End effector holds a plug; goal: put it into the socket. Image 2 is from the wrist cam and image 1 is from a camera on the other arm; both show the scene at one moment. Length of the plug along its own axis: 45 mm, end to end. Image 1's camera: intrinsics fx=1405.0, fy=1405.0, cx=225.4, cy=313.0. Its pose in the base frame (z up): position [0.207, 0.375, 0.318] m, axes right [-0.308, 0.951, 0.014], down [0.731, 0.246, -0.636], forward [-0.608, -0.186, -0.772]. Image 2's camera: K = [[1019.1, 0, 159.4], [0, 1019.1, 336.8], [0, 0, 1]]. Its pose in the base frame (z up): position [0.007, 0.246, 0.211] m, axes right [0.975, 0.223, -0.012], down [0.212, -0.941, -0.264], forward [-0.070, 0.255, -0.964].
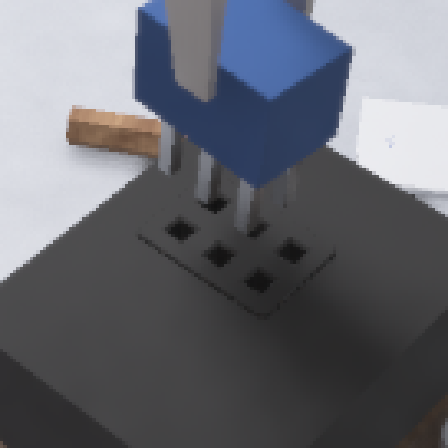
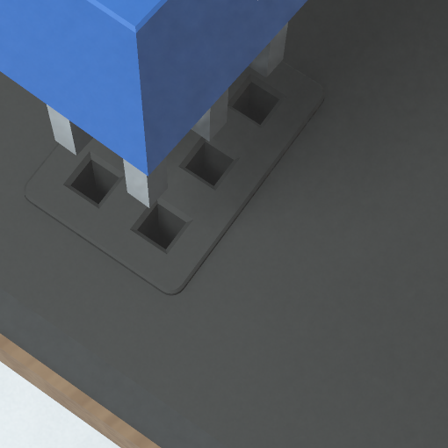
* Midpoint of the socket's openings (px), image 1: (236, 240)
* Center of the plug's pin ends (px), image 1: (225, 184)
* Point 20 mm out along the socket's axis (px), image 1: (238, 179)
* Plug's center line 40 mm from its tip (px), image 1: (243, 44)
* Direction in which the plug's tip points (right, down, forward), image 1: [-0.09, 0.64, 0.76]
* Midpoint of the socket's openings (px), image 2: (176, 139)
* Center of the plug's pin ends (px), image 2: (170, 99)
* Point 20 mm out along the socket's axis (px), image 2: (176, 69)
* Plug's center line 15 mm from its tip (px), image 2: (167, 27)
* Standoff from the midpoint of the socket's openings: 17 mm
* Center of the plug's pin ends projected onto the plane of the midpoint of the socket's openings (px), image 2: (170, 157)
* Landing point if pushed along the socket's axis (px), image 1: (224, 236)
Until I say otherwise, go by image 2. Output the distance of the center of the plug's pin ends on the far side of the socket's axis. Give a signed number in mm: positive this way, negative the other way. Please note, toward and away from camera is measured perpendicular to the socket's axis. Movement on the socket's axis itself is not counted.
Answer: -3
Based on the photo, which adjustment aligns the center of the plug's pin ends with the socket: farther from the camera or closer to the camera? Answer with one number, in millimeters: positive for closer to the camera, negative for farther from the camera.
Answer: -3
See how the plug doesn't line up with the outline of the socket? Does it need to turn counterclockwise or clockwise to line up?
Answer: counterclockwise
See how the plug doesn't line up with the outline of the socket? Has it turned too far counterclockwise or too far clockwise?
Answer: clockwise
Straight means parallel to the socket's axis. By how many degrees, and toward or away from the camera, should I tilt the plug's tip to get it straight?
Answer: 4 degrees, away from the camera.
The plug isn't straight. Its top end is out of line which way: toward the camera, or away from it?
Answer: away
